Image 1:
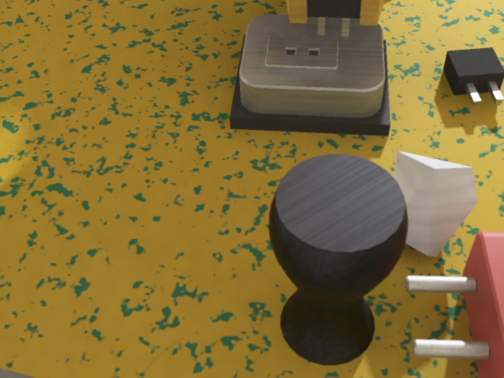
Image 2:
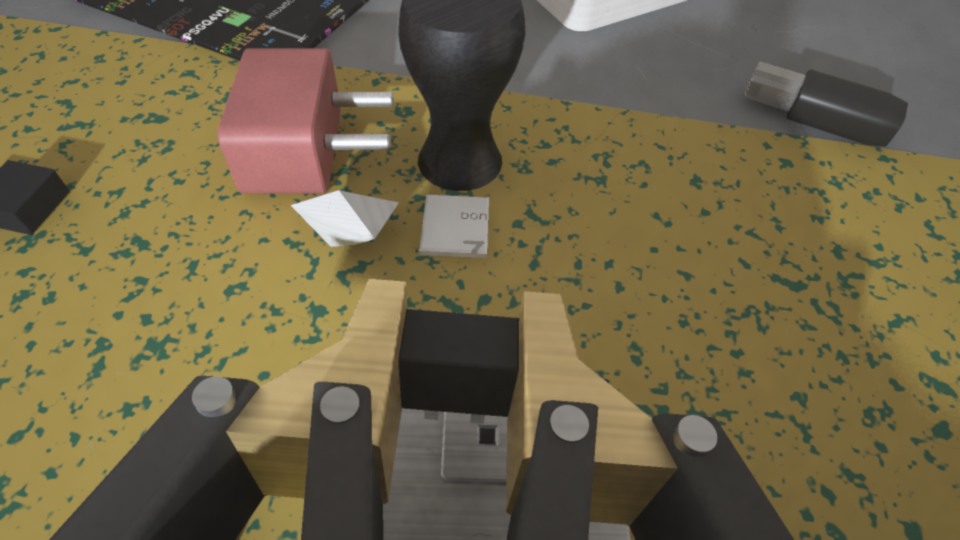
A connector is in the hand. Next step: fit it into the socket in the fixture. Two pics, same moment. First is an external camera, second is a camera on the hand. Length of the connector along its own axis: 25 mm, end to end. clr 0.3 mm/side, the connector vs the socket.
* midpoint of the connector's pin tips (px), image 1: [333, 33]
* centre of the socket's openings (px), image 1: [302, 51]
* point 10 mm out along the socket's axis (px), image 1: [302, 27]
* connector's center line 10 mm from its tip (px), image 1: [334, 8]
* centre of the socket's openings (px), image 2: [509, 436]
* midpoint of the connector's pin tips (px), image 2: [454, 415]
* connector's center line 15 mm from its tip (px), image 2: [457, 372]
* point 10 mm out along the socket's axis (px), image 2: [513, 414]
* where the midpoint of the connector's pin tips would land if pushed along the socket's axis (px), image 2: [454, 432]
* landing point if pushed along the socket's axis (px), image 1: [331, 53]
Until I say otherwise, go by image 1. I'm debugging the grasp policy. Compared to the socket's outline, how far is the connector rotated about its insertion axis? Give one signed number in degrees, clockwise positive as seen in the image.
2.2°
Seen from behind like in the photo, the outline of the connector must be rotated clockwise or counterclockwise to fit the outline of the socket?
counterclockwise
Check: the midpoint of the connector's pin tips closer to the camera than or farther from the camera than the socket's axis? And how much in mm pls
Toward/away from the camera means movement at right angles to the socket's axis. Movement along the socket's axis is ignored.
0 mm
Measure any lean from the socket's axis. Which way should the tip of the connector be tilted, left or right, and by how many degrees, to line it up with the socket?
Left, 1.8 degrees
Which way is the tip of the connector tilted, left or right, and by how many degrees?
Right, 1.8 degrees
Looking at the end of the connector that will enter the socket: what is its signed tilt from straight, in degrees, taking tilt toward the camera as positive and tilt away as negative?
-3.1°
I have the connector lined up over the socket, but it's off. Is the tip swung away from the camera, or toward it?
Away from the camera.
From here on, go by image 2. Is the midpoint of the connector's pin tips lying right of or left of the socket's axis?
left
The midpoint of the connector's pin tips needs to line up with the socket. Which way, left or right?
right
